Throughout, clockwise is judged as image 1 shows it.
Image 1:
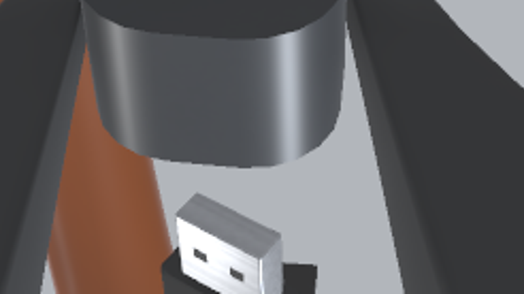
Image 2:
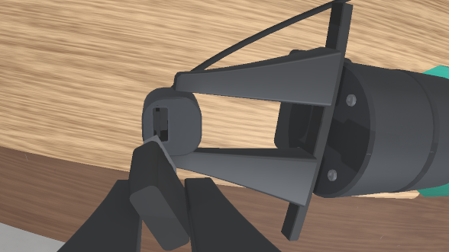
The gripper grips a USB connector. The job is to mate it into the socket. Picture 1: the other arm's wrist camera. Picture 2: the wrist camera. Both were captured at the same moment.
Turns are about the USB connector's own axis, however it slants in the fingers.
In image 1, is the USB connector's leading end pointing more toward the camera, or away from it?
Toward
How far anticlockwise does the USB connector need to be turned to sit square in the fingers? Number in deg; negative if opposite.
27
